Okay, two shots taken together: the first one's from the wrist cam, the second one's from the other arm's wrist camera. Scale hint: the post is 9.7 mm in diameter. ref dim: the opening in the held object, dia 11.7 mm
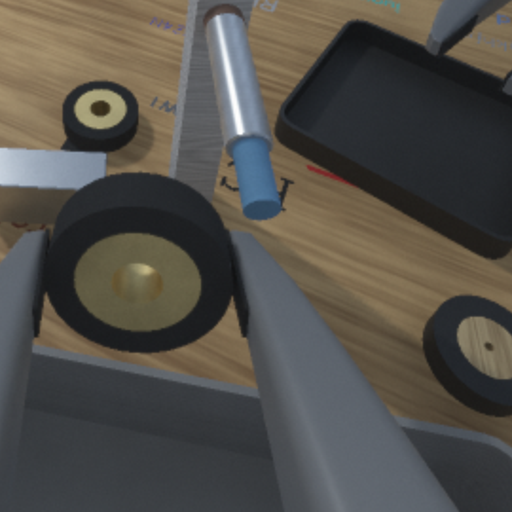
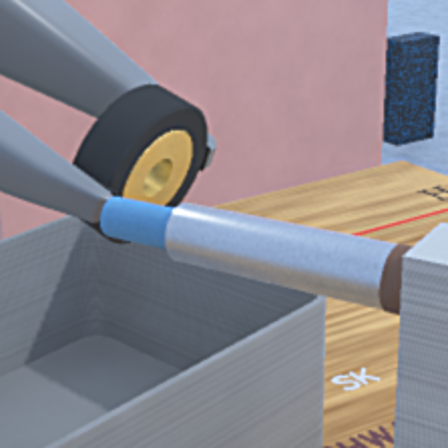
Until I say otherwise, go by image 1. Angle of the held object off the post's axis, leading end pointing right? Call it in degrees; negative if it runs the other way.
1
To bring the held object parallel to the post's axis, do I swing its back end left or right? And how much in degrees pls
1° right
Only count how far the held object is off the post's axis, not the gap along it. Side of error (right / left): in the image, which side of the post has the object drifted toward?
Left
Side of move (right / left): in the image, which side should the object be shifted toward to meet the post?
Right
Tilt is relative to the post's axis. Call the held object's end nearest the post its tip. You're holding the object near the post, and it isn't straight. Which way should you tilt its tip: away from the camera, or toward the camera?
toward
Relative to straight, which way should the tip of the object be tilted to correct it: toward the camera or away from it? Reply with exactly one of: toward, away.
toward
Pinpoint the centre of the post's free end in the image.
(262, 210)
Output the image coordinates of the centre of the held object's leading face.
(139, 243)
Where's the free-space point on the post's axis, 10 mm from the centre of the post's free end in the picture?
(269, 247)
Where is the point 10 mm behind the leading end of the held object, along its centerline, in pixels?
(137, 274)
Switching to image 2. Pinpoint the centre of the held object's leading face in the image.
(158, 177)
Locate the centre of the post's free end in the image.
(112, 216)
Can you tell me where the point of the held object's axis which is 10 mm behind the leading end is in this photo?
(130, 159)
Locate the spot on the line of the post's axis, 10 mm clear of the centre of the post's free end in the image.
(80, 209)
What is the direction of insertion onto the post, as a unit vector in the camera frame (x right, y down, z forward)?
[0.78, 0.18, -0.60]
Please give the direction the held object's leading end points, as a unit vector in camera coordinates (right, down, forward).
[0.71, 0.50, -0.50]
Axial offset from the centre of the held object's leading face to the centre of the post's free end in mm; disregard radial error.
8.5 mm
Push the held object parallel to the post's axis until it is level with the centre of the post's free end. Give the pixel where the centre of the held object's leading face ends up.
(184, 182)
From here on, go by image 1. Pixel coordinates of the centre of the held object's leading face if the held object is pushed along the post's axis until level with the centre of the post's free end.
(138, 212)
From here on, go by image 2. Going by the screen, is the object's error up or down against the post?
The error is up on the screen.
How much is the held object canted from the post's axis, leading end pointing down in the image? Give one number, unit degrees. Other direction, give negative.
20
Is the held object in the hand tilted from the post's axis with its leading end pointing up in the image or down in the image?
down
